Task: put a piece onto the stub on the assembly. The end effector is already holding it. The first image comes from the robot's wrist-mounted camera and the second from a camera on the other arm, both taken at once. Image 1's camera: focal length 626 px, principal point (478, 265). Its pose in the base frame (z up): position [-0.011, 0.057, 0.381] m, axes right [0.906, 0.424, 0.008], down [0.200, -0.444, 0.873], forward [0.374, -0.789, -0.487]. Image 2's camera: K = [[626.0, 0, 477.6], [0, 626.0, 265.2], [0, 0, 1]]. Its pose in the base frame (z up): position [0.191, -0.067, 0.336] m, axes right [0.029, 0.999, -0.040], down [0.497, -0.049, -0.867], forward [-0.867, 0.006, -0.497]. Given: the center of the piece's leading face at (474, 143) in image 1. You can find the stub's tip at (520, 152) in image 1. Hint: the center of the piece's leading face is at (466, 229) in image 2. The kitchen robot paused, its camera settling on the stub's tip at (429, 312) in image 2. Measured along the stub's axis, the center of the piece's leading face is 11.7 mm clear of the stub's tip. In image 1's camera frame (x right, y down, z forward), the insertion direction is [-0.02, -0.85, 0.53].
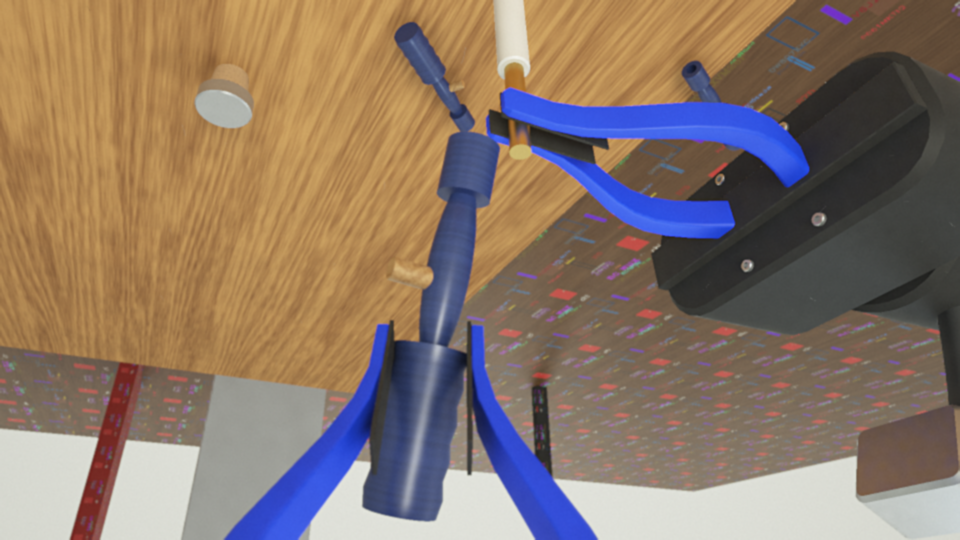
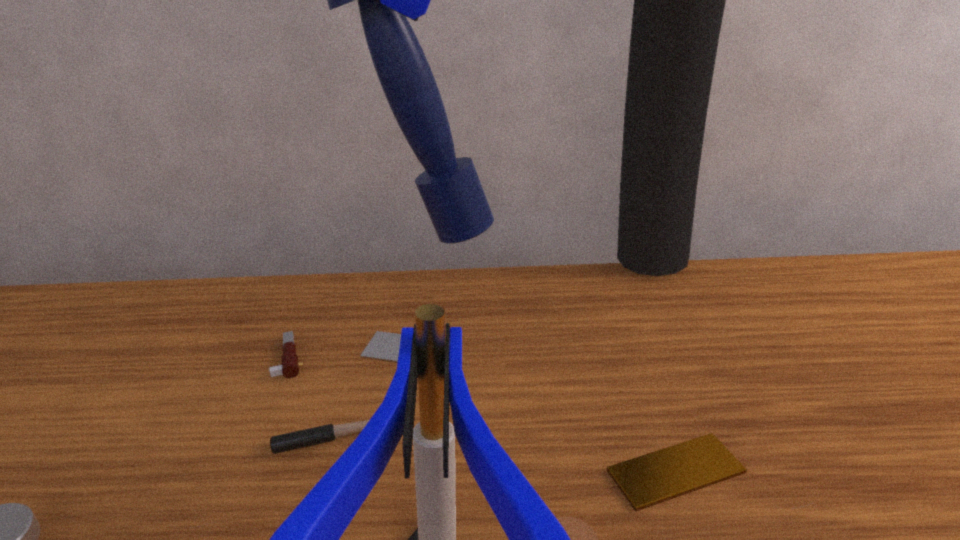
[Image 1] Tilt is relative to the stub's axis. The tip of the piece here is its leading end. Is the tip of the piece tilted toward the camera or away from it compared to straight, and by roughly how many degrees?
Toward the camera, 16°

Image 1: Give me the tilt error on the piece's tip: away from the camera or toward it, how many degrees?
Toward the camera, 16°
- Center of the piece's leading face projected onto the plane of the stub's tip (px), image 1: (473, 114)
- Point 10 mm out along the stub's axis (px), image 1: (522, 176)

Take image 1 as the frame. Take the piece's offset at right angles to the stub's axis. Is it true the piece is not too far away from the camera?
Yes
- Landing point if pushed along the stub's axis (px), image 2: (466, 268)
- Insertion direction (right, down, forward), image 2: [-0.01, 0.87, 0.49]
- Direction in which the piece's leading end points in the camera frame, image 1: [0.18, -0.95, 0.25]

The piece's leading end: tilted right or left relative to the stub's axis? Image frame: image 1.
Right

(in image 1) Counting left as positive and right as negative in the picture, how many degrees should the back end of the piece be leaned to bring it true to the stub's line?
-13°
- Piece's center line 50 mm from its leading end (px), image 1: (439, 314)

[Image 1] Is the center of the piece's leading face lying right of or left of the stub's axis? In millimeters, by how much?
Left, 14 mm

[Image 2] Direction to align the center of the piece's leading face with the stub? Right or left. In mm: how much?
Left, 9 mm
